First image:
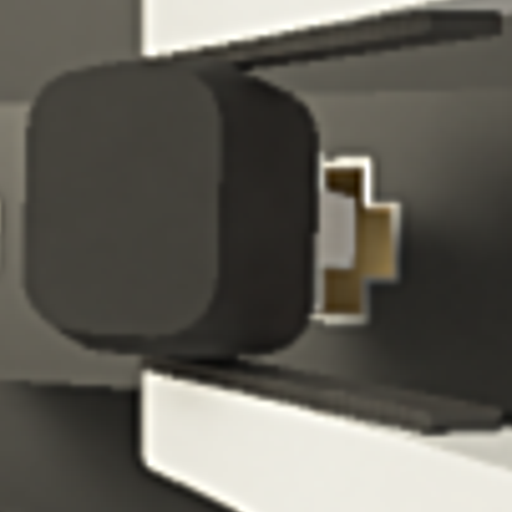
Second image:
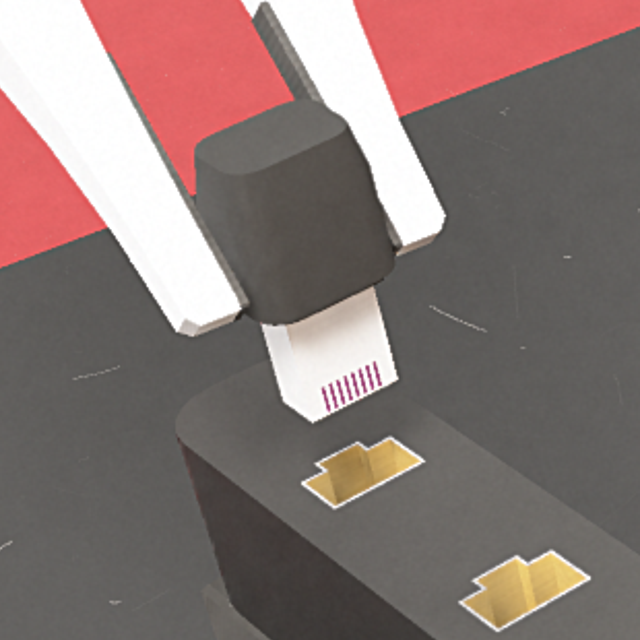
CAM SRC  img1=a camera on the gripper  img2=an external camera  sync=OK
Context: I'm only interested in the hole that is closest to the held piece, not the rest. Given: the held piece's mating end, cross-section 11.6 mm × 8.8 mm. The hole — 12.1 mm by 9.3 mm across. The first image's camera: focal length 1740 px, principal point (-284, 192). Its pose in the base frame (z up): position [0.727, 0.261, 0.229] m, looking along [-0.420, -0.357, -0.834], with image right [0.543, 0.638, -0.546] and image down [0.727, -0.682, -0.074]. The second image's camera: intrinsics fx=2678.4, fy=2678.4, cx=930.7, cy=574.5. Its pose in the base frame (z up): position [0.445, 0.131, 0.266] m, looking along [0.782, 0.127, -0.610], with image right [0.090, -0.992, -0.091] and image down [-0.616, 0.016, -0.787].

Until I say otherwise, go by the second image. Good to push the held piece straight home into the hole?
Yes. It's lined up and straight, so push it straight in.
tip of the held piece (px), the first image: (278, 232)
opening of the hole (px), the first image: (317, 240)
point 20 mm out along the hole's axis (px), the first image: (244, 226)
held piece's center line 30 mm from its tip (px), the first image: (140, 204)
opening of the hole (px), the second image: (363, 472)
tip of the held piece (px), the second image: (341, 392)
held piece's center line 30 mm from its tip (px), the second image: (279, 166)
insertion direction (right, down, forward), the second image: [0.09, 0.79, 0.61]
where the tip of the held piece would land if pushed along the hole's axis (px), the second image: (362, 472)
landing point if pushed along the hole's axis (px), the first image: (318, 240)
